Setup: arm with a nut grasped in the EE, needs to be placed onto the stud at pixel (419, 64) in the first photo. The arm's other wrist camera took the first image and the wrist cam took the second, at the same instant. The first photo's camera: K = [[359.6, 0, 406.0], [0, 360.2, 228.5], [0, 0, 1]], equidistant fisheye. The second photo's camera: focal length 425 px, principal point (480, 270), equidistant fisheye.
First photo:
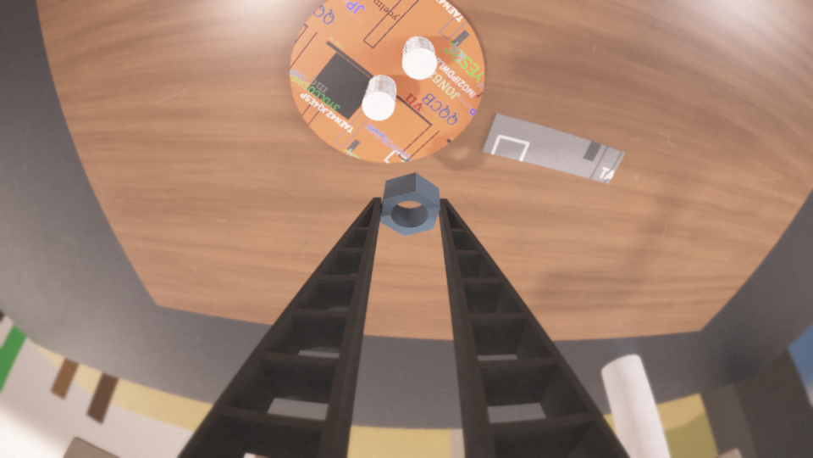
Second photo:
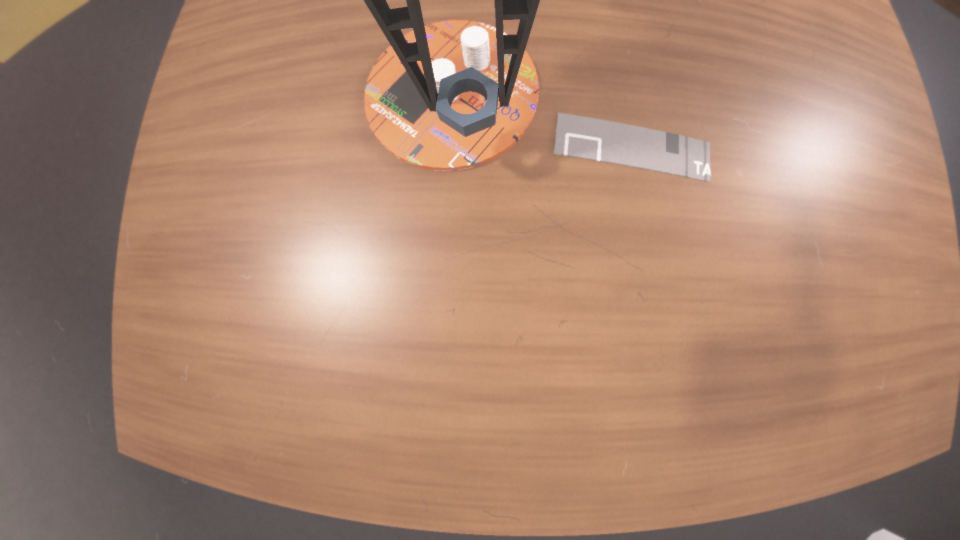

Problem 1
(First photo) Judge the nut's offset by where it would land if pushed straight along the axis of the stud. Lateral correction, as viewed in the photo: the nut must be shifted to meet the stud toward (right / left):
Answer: Right
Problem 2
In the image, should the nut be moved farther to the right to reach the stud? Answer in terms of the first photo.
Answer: Yes
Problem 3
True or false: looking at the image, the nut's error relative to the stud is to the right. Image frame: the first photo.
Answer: False
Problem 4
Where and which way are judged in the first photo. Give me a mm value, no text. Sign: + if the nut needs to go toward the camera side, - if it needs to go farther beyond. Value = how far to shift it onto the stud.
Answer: 44.2
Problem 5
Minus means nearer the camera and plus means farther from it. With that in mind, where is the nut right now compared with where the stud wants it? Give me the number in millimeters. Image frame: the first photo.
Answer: +44.2 mm
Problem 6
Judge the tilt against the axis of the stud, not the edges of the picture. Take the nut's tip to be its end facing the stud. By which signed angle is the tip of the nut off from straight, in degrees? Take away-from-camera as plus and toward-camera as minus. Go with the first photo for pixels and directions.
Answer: -4.7°
